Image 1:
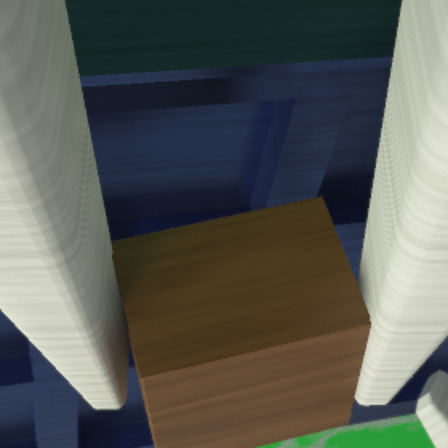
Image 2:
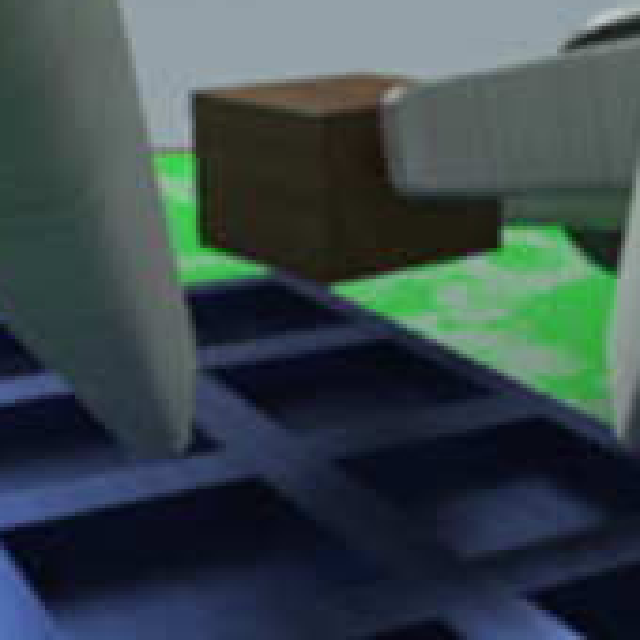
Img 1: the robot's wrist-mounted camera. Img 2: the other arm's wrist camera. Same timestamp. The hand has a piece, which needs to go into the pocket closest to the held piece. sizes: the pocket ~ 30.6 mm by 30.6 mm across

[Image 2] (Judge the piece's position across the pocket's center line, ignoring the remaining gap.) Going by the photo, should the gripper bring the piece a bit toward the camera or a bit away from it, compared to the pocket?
A bit away from the camera, 1.2 mm.
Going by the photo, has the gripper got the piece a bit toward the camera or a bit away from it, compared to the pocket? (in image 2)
A bit toward the camera, 1.2 mm.
